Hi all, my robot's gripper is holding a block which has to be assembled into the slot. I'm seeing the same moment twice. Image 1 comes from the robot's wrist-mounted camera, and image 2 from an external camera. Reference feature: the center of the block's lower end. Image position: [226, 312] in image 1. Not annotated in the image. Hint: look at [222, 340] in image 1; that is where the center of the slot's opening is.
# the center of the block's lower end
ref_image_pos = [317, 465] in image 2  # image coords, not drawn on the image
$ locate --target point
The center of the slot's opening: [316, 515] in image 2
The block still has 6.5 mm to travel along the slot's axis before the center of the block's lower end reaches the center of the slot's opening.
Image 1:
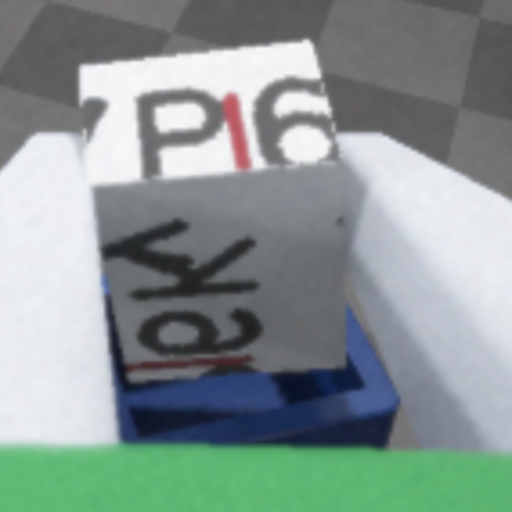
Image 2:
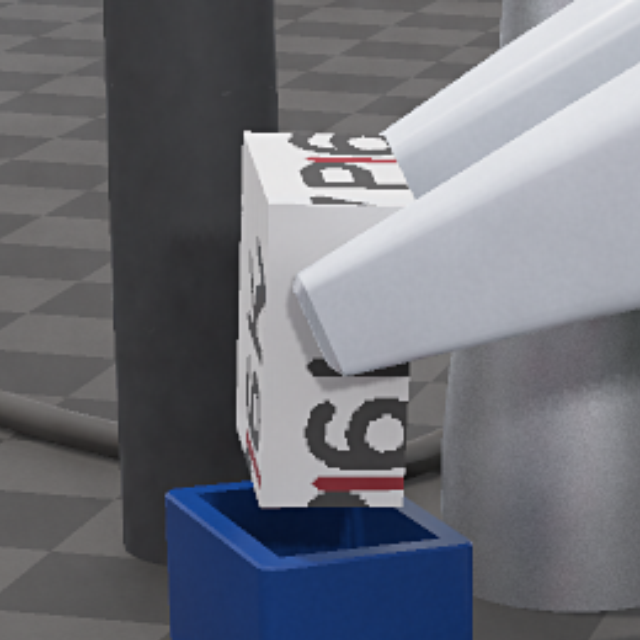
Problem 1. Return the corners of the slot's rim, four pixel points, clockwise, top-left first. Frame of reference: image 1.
[90, 297], [295, 254], [366, 387], [138, 438]
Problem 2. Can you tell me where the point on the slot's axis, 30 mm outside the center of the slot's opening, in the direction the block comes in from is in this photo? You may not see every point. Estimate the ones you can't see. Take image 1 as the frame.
[239, 186]
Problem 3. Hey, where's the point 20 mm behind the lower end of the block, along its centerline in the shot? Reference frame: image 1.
[214, 214]
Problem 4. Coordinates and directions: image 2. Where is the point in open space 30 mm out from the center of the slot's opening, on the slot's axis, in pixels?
[311, 277]
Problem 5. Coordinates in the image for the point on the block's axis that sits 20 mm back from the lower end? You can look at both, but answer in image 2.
[323, 312]
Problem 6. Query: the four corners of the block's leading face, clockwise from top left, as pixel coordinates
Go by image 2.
[235, 424], [371, 425], [402, 507], [259, 508]
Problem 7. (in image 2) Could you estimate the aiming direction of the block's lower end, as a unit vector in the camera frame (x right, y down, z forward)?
[-0.10, 0.85, 0.51]
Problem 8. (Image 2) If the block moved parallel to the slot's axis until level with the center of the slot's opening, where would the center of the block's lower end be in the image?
[318, 515]
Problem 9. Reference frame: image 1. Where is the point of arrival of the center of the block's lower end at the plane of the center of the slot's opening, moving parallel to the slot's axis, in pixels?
[223, 342]
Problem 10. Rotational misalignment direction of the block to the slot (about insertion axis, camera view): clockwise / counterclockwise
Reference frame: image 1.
clockwise
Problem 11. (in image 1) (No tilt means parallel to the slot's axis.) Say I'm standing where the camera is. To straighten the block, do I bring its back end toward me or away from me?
Away
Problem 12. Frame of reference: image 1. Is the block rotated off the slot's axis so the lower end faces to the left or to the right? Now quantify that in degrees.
7° right
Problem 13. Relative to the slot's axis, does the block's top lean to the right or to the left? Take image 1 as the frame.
Left
